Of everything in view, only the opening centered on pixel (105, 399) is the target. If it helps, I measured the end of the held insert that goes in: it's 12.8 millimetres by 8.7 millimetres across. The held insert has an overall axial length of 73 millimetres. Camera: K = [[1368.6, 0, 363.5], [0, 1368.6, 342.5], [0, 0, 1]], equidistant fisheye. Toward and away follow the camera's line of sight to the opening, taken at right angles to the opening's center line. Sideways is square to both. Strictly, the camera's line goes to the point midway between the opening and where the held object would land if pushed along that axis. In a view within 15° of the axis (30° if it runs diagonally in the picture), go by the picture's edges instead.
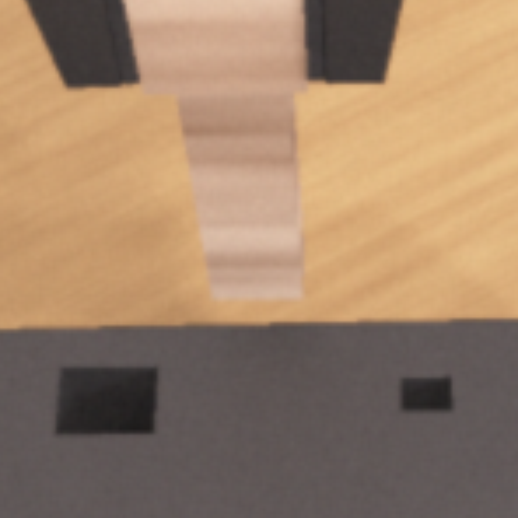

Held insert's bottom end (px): [258, 273]
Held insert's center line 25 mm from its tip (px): [246, 169]
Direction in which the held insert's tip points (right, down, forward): [0.00, 0.49, 0.87]
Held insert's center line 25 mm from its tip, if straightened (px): [237, 179]
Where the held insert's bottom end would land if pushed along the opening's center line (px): [264, 299]
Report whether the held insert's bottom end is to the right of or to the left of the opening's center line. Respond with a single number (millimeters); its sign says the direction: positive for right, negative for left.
26.9
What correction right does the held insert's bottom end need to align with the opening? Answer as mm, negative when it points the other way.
-26.9
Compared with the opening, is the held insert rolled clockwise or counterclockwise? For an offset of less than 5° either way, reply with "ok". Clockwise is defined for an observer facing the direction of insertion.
ok
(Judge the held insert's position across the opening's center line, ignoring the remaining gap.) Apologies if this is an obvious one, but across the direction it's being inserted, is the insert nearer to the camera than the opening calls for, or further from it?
further
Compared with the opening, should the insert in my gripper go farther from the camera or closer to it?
It should go closer to the camera.
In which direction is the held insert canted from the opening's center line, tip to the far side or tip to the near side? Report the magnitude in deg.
2° to the near side
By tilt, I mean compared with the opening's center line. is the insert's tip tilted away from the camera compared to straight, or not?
no
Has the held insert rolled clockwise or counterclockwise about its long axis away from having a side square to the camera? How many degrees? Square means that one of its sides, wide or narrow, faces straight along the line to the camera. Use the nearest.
8° clockwise
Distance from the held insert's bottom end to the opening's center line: 27.7 mm
